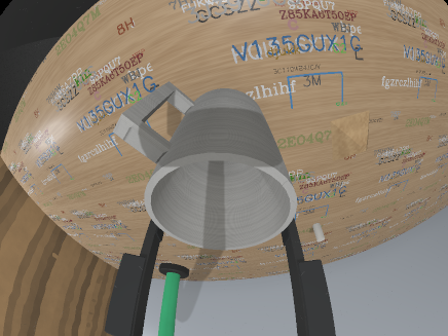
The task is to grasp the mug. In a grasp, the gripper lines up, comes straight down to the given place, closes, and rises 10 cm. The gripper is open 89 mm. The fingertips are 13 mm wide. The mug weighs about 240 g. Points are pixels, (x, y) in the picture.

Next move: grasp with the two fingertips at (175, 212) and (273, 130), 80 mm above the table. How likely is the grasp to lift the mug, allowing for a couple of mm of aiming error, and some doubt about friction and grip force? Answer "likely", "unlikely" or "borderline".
likely
